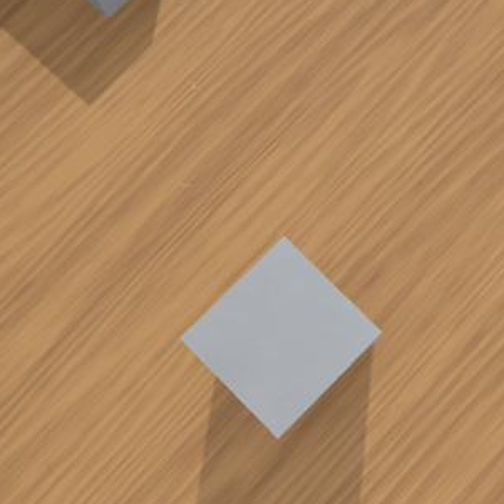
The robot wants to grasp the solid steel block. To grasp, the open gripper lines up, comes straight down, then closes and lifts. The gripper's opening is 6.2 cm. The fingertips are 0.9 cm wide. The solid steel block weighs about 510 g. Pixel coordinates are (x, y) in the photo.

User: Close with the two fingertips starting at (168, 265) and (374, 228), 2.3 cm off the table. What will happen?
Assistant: It slips out as the fingers close.
